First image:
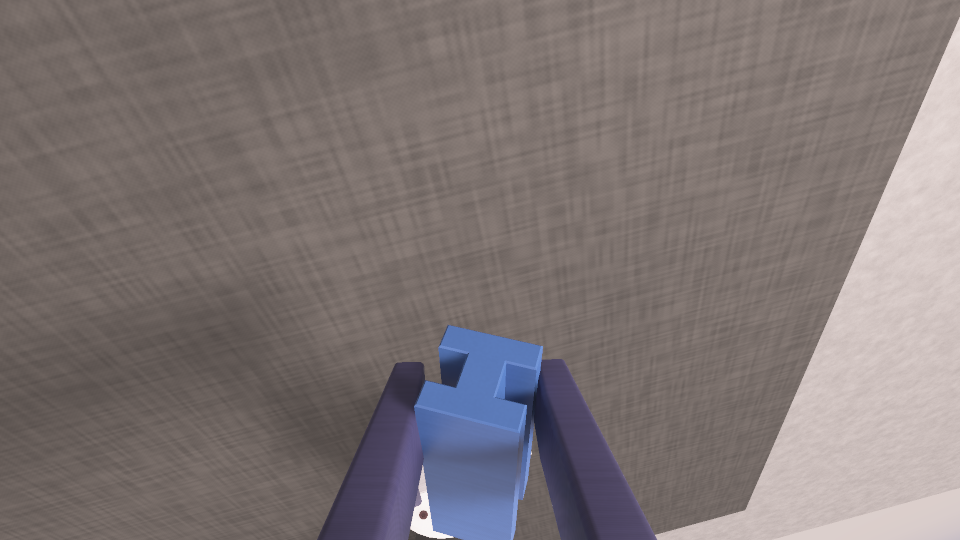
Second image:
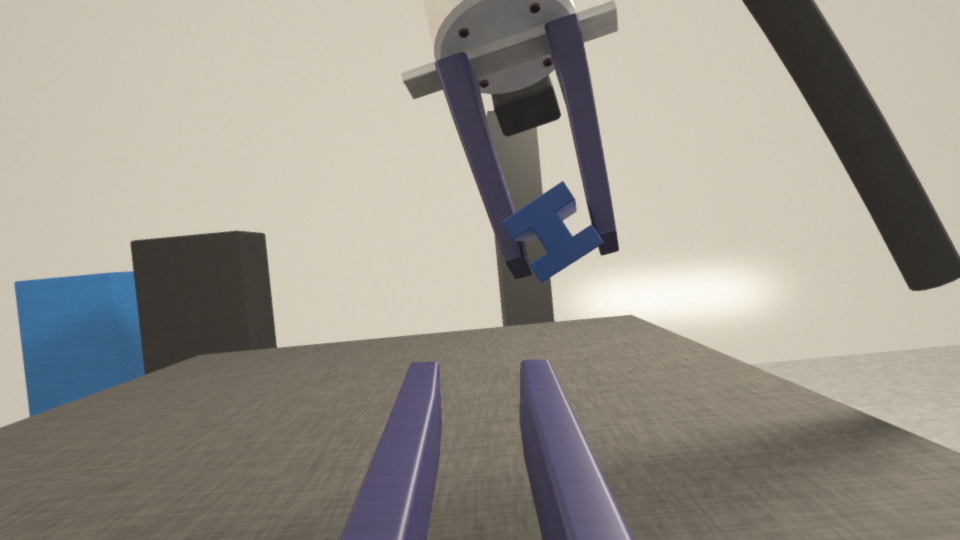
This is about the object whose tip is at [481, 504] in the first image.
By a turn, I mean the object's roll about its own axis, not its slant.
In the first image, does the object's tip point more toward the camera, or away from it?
away

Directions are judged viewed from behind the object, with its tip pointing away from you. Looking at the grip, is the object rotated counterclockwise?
no

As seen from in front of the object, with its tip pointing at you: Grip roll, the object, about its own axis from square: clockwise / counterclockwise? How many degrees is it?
17° counterclockwise
